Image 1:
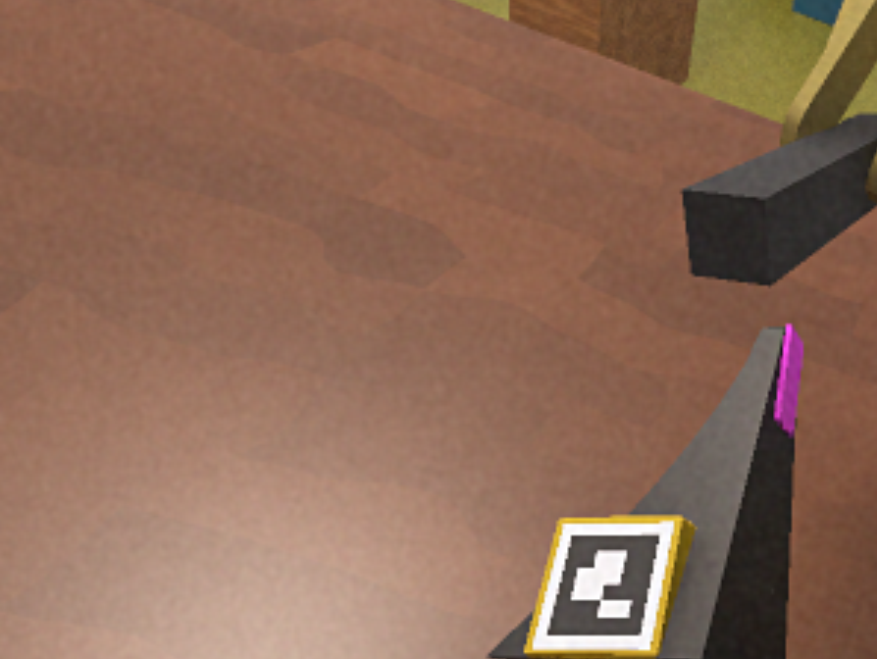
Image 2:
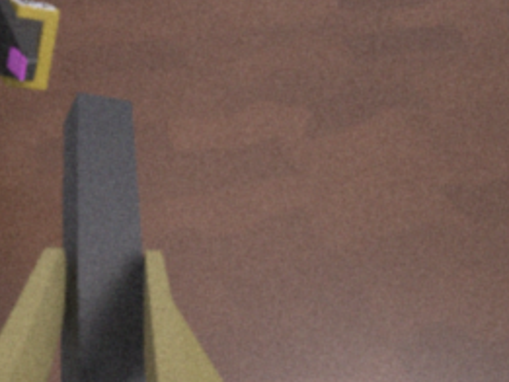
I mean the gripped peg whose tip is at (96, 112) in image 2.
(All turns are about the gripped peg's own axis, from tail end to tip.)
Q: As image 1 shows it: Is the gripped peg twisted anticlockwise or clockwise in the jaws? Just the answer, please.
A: anticlockwise

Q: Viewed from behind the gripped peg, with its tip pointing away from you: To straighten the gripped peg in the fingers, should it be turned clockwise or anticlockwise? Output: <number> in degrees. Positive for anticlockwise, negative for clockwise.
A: +20
